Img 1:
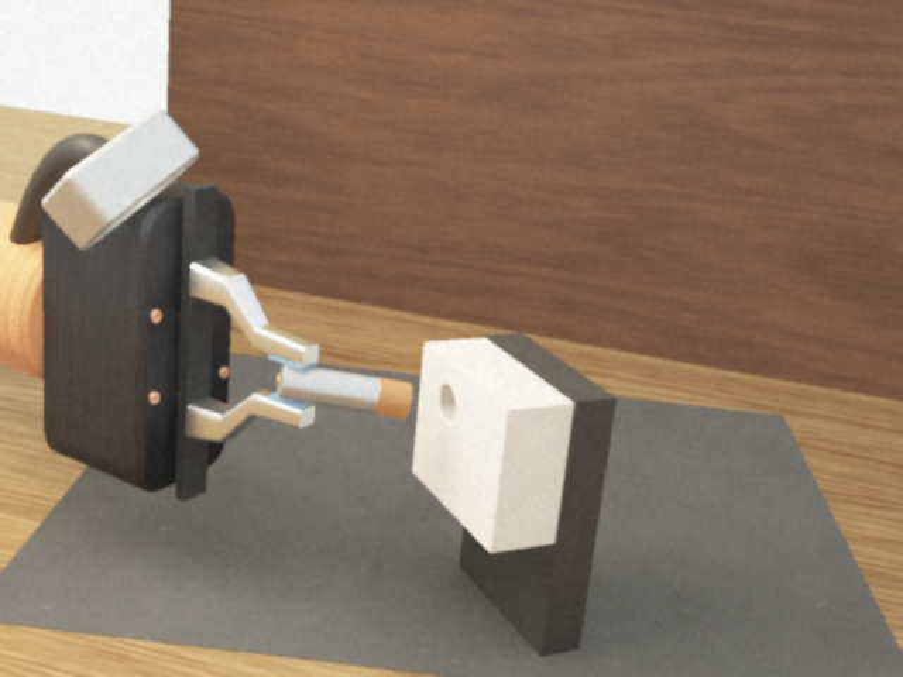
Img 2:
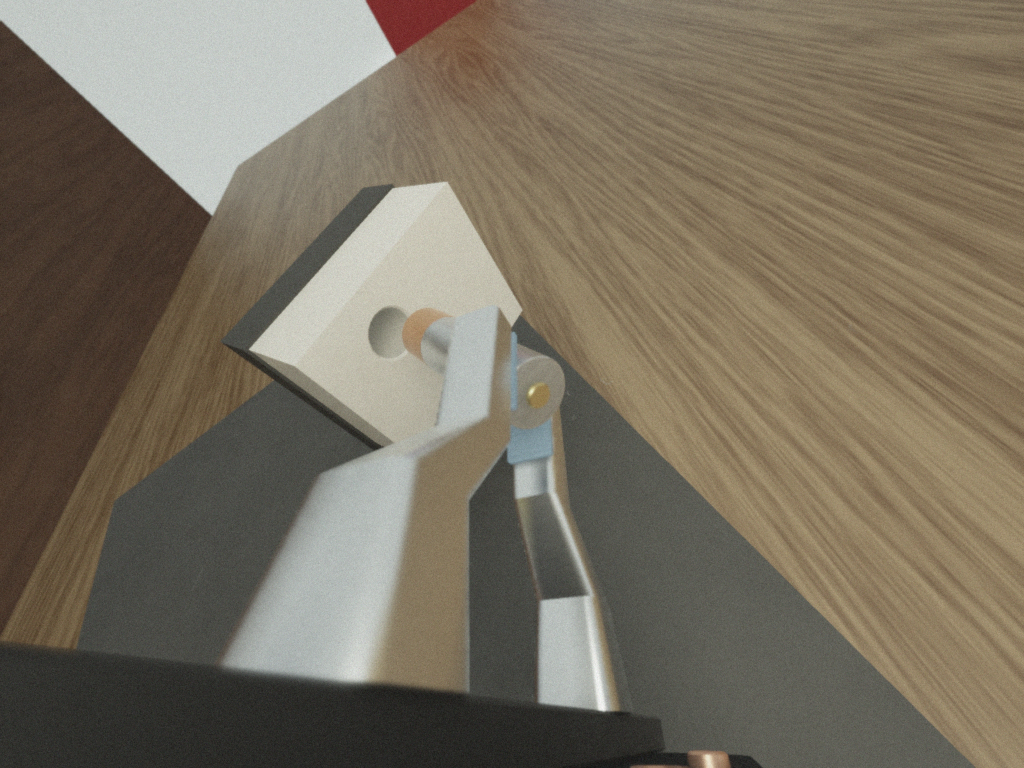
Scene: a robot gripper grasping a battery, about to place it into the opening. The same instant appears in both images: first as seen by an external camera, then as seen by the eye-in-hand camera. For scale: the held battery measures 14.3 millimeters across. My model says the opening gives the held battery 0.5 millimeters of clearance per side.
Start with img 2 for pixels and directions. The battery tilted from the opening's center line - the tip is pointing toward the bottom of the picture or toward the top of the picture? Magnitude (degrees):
8° up
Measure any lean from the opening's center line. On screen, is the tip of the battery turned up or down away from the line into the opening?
up
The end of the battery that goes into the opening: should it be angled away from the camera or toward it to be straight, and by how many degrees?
Toward the camera, 15°
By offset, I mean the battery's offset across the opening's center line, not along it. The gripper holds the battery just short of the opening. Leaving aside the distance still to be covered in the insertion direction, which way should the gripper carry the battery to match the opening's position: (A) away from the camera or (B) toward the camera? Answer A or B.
A
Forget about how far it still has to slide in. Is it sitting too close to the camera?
Yes
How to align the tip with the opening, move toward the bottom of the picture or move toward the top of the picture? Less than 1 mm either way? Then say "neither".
down
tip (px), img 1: (407, 401)
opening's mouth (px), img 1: (446, 403)
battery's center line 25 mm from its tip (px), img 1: (344, 391)
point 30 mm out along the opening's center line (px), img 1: (376, 410)
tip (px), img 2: (426, 333)
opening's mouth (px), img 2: (392, 333)
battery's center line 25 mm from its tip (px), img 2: (470, 358)
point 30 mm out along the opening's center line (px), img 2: (463, 348)
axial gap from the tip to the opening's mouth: 17.6 mm
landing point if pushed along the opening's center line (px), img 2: (388, 326)
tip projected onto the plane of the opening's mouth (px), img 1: (448, 397)
